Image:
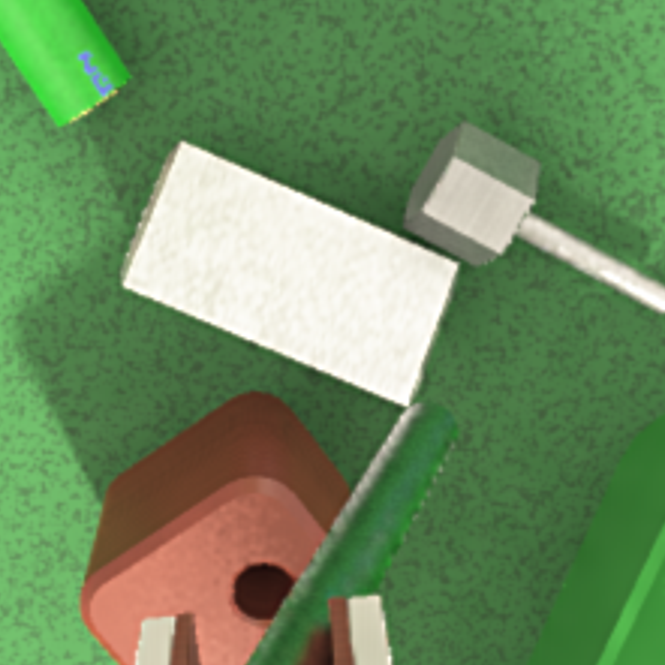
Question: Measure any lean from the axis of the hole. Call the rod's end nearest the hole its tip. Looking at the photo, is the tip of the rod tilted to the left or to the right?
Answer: To the right.
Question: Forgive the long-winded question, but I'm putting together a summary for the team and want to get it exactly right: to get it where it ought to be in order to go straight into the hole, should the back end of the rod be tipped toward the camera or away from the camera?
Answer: Toward
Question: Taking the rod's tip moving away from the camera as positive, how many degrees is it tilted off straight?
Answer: -2°
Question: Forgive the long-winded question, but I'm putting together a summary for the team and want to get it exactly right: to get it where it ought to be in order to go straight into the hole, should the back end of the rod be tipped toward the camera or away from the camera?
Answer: Toward
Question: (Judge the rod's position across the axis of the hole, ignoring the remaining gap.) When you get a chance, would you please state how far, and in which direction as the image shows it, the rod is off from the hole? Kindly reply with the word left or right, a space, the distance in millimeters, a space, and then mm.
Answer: right 26.0 mm
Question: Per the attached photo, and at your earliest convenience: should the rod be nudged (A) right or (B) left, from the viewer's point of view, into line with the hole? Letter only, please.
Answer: B
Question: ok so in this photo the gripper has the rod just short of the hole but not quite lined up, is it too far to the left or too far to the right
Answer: too far to the right
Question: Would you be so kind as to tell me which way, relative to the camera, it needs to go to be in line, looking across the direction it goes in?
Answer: Away from the camera
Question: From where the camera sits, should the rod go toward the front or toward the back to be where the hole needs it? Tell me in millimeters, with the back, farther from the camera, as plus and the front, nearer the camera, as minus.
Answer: +35.8 mm
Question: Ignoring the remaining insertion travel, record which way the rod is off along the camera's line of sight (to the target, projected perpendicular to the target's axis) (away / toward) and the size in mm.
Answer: Toward, 35.8 mm
